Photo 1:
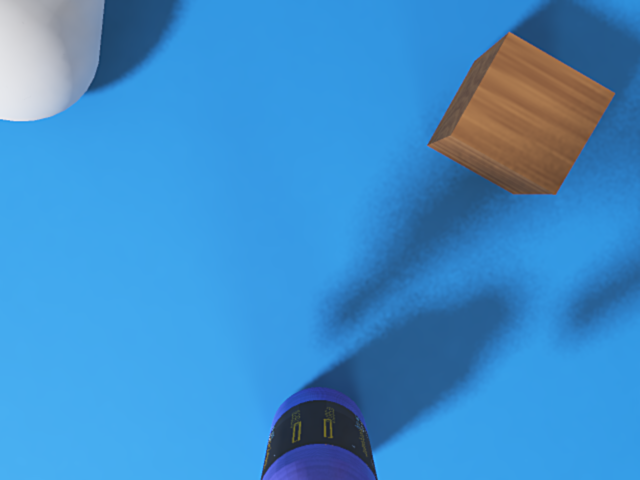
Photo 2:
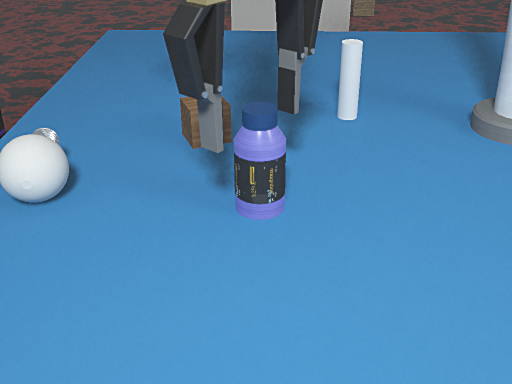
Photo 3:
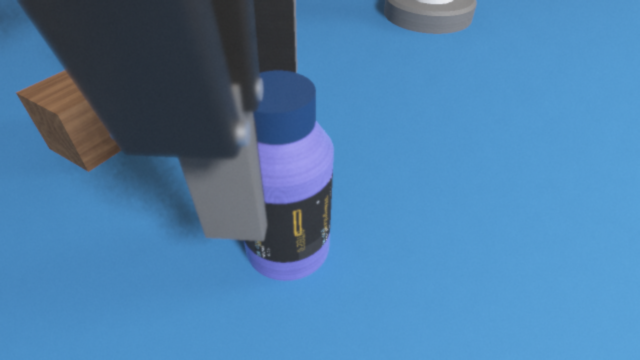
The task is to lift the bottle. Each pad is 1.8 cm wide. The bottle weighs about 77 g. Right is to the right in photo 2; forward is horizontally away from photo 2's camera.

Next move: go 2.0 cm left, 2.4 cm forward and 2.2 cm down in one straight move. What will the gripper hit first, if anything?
Nothing
